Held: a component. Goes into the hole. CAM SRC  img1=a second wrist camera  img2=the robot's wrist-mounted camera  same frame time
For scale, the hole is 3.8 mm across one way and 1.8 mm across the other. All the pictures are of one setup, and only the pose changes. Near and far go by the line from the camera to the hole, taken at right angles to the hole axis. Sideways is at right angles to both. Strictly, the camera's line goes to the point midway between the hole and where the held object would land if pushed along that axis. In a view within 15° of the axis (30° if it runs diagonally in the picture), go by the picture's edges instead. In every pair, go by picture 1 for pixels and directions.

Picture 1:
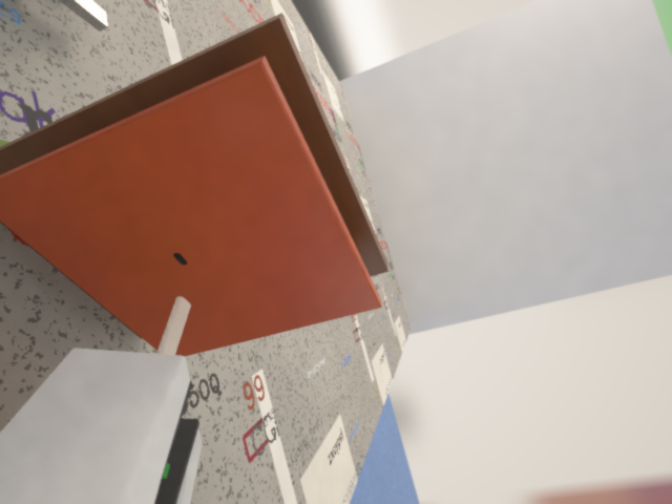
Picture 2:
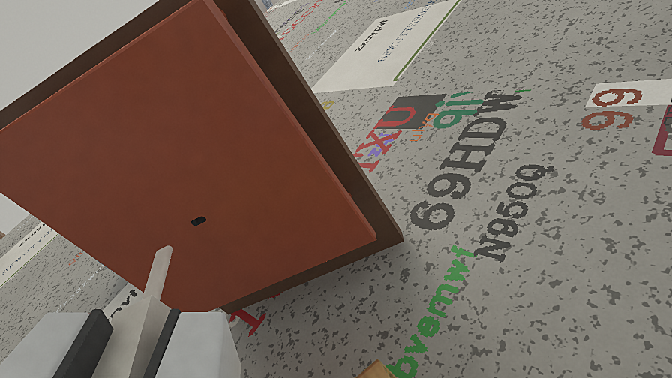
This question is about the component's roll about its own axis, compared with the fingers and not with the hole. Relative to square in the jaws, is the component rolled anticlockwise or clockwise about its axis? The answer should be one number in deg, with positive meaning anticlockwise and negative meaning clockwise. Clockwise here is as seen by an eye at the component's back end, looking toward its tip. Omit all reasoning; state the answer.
26
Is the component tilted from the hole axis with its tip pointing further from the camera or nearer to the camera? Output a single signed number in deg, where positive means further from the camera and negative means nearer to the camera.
-5
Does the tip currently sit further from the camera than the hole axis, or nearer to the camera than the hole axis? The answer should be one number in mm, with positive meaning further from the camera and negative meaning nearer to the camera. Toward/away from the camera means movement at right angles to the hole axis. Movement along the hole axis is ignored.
-4
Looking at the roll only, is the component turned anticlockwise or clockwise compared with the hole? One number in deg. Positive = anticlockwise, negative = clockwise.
-2
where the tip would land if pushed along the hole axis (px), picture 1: x=202, y=253
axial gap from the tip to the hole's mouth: 14 mm

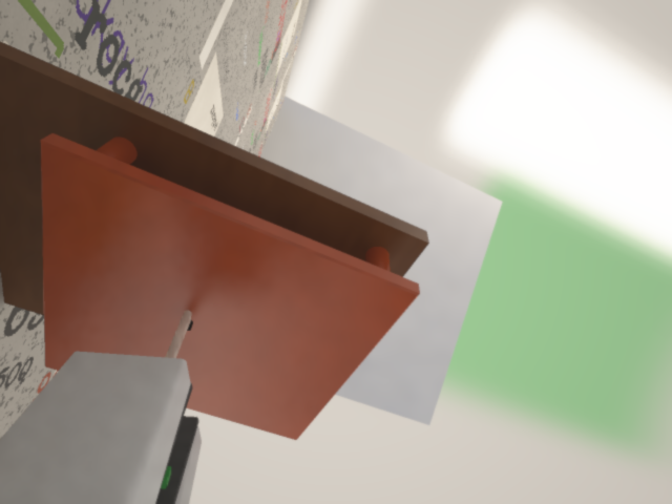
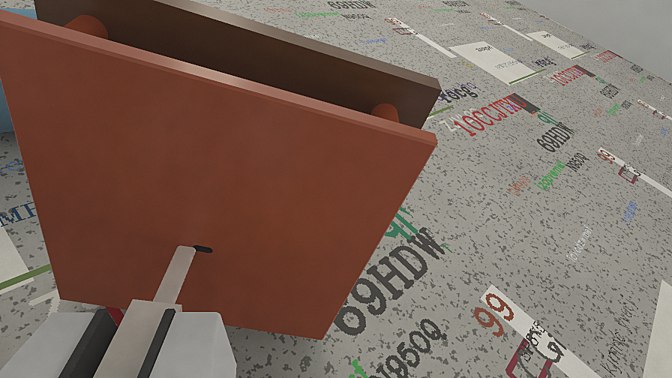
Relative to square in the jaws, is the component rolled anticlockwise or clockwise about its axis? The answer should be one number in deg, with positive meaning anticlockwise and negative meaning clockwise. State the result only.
-11
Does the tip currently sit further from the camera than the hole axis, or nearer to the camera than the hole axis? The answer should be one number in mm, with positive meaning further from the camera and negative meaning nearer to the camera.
-3
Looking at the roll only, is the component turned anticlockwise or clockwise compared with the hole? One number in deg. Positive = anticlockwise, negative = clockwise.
7
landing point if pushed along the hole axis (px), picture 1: x=188, y=315
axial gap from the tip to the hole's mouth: 0 mm

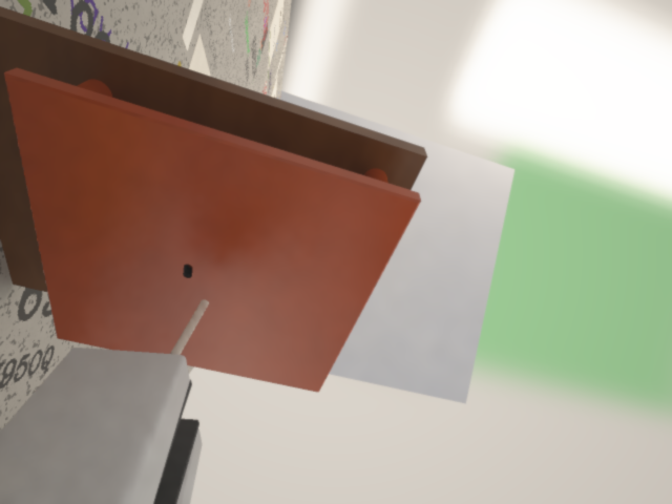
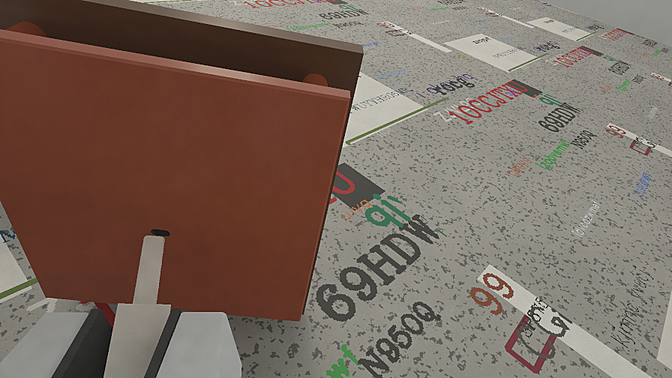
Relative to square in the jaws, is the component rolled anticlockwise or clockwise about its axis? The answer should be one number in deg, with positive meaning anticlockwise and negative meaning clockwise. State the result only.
-25
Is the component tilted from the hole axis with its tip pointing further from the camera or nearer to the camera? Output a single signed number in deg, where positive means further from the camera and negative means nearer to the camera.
-13
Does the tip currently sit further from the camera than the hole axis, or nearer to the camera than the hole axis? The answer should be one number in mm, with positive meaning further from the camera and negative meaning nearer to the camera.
0
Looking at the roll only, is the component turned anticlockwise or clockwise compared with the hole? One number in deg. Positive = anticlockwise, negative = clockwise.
-13
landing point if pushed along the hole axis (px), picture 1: x=212, y=282
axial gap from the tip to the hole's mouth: 6 mm

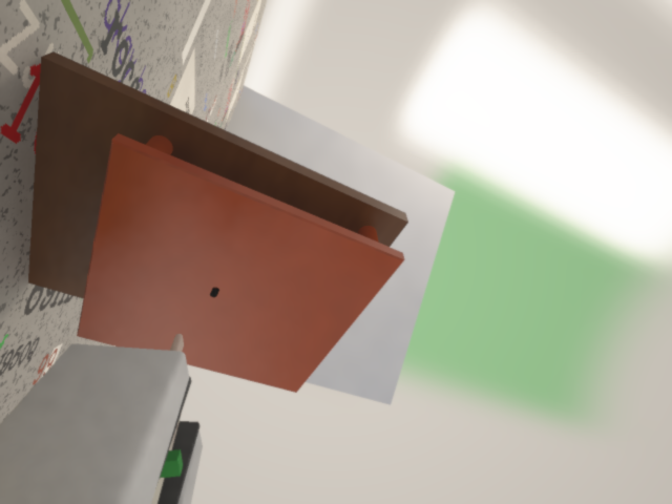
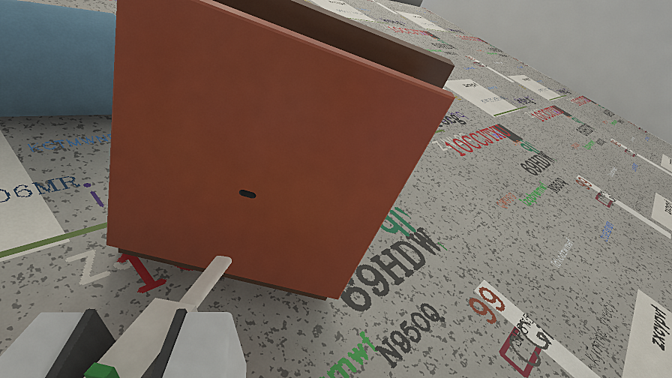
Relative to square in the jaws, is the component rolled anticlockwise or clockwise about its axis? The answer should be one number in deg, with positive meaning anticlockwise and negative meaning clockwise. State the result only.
2
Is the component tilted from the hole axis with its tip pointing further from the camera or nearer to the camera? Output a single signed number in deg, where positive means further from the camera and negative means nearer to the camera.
16
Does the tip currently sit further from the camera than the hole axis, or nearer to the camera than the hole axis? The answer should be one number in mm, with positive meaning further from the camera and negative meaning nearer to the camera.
-1
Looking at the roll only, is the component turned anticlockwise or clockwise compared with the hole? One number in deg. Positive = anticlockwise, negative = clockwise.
24
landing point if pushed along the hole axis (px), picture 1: x=199, y=285
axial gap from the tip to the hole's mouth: 16 mm
